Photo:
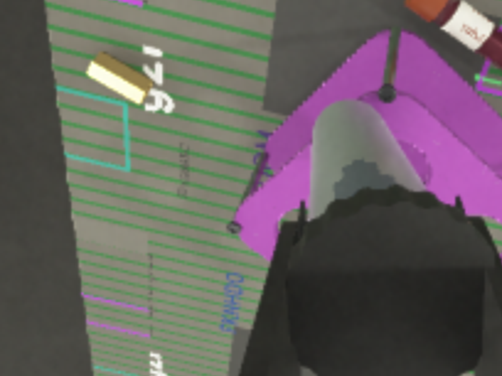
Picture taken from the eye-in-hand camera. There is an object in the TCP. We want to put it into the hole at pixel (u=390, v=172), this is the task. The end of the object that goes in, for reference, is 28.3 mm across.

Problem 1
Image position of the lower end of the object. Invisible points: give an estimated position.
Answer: (349, 136)
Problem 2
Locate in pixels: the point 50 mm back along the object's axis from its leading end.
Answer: (358, 170)
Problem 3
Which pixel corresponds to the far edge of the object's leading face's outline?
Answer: (346, 168)
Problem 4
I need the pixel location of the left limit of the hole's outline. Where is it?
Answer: (353, 166)
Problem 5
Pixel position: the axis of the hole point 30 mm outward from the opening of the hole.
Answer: (385, 220)
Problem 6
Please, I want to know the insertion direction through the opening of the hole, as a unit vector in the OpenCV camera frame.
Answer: [0.11, -0.60, 0.79]
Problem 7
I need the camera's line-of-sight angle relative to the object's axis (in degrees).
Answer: 12°
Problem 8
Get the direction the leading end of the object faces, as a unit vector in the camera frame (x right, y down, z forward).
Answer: [-0.06, -0.29, 0.95]
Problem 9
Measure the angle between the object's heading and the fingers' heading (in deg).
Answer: 14°
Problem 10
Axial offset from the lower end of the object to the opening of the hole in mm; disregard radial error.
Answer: 5.8 mm
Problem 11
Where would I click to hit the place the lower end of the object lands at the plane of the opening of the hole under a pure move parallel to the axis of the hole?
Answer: (351, 128)
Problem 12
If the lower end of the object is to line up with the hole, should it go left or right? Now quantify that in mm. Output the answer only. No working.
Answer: right, 18.3 mm
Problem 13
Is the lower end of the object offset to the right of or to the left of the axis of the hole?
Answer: left
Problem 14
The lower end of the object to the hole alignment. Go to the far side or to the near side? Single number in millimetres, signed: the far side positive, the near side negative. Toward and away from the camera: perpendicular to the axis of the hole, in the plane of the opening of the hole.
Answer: 18.2
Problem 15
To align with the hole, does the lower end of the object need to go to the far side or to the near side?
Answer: far side
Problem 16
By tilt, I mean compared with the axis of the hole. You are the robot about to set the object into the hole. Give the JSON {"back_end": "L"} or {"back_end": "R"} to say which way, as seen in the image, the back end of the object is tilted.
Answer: {"back_end": "R"}
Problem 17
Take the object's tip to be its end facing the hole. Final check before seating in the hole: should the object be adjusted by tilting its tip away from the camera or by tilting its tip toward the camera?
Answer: It should be adjusted by tilting its tip 22° toward the camera.
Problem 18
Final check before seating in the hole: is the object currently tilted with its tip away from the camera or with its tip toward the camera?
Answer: It is tilted with its tip 22° away from the camera.
